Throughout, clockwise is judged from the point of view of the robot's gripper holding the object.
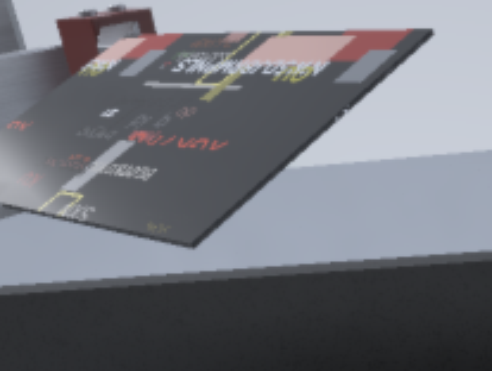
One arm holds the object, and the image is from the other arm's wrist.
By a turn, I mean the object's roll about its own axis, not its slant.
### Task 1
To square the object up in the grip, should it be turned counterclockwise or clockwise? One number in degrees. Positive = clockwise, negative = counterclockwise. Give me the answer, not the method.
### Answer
-19
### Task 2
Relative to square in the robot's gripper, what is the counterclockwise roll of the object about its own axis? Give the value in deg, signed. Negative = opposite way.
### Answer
-19
